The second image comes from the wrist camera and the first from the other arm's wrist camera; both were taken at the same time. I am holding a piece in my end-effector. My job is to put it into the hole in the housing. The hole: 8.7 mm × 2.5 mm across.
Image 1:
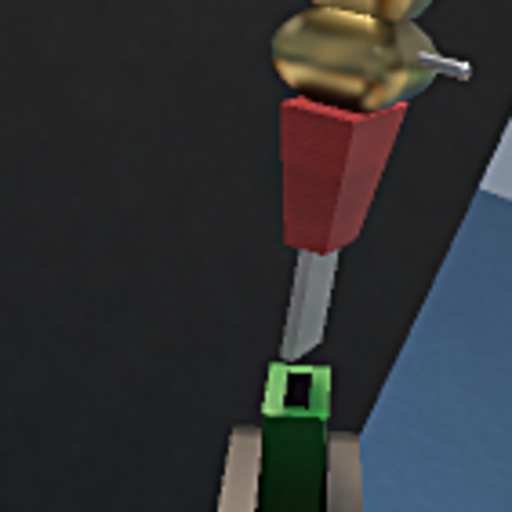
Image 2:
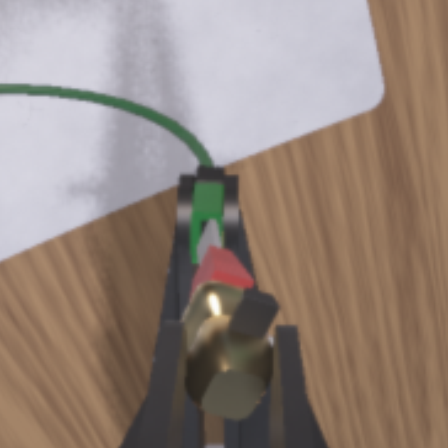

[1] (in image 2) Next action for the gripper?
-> Swing the piece's rear end 7° to the left, pivoting on its tip. Turn it 21° anticlockwise, as seen from its rear end. Move the piece 0.003 m further from the camera. Then guide it straight in.
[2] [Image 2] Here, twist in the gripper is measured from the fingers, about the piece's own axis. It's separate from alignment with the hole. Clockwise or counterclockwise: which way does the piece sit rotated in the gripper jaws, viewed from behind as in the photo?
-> Clockwise
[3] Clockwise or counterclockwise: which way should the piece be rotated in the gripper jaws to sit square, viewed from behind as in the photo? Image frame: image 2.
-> Counterclockwise
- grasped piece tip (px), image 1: (300, 349)
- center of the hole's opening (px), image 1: (298, 389)
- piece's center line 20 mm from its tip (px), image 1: (335, 167)
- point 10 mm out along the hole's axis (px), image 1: (302, 299)
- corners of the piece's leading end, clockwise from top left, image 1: (280, 358), (309, 337), (321, 341), (292, 362)
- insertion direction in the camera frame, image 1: [-0.01, 0.86, 0.51]
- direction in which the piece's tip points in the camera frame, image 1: [-0.13, 0.85, 0.52]
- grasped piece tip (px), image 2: (206, 234)
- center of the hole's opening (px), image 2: (206, 238)
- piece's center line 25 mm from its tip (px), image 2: (218, 303)
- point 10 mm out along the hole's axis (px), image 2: (204, 263)
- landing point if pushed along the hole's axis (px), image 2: (206, 226)
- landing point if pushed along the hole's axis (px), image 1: (299, 378)
